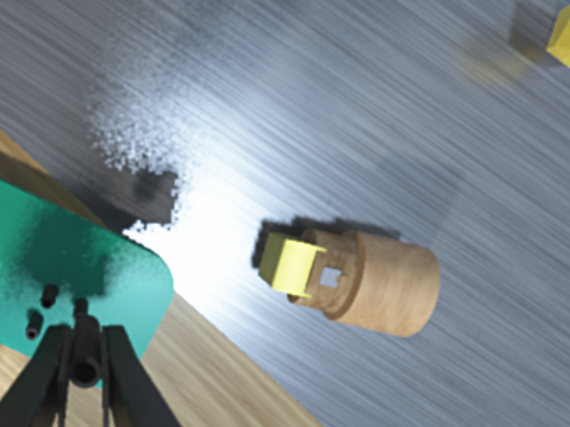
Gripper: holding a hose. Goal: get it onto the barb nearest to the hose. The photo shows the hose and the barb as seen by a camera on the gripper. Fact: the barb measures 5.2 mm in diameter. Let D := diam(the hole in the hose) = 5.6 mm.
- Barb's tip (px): [79, 318]
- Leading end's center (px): [86, 326]
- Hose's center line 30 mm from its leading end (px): [85, 364]
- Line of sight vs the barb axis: 18.5°
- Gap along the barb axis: 11 mm
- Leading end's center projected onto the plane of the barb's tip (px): [87, 315]
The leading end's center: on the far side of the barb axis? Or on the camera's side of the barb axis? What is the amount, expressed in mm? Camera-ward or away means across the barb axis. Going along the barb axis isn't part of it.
Camera's side, 1 mm
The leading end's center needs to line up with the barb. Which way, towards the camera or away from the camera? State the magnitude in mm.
Away, 1 mm
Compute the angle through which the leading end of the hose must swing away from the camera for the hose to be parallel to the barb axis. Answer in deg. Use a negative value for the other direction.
-1.0
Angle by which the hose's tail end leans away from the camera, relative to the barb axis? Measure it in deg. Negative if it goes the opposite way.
-1.0
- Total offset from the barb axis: 3 mm
